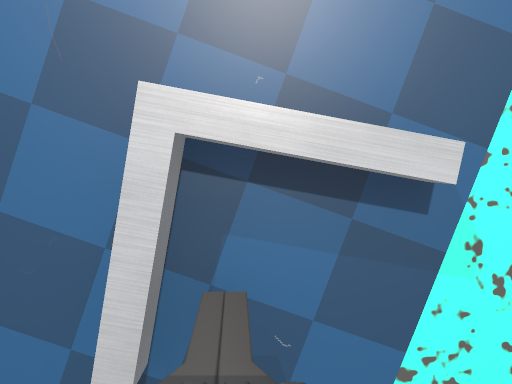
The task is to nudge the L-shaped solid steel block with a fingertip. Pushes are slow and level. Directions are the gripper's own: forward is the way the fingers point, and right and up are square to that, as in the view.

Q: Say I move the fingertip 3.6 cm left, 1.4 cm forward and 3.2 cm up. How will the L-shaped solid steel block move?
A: It slides, and turns clockwise by about 20° (seen from above).

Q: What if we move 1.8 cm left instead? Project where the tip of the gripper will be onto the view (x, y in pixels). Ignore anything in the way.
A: [175, 310]

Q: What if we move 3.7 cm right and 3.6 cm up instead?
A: [336, 226]

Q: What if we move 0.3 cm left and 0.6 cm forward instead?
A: [219, 297]

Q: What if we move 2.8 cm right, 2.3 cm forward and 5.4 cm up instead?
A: [302, 147]
